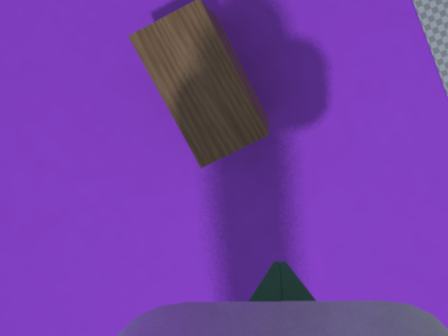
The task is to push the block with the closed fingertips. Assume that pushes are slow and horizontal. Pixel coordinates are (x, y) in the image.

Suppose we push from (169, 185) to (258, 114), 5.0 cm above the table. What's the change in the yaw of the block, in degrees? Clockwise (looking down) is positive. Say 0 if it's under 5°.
-49
